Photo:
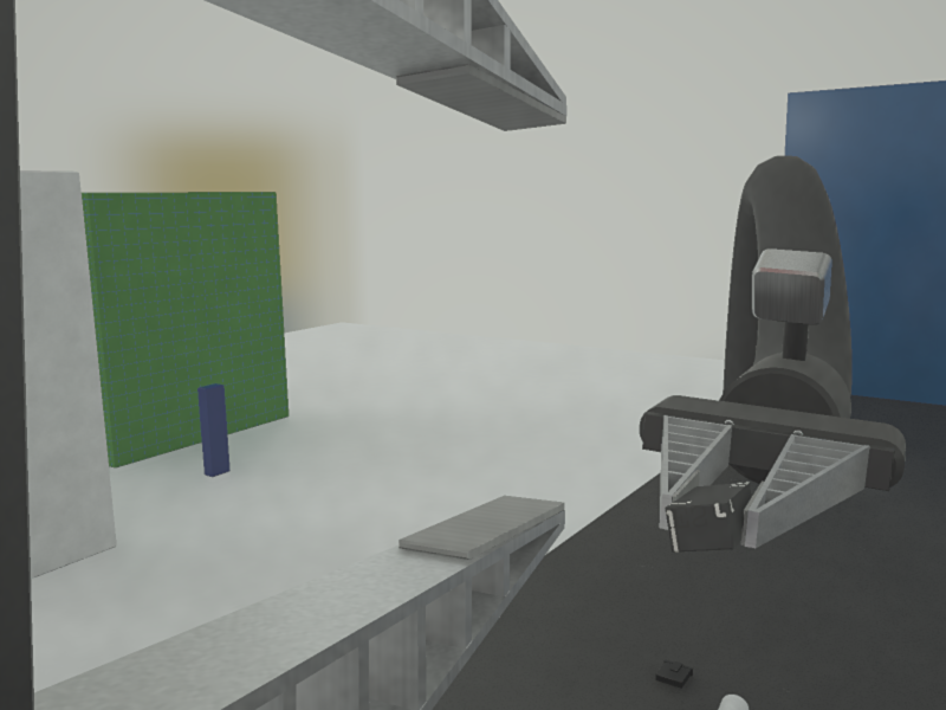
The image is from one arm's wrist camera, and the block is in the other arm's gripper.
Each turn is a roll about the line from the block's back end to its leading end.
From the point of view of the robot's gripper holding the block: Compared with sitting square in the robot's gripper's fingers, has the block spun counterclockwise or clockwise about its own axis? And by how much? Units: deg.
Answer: Clockwise, 16 degrees
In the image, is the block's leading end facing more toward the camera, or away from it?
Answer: Toward
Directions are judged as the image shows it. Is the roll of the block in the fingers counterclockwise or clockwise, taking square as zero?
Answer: Counterclockwise
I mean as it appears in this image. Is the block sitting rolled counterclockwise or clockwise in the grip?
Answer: Counterclockwise
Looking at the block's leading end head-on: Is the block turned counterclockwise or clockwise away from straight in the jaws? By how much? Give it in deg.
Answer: Counterclockwise, 16 degrees
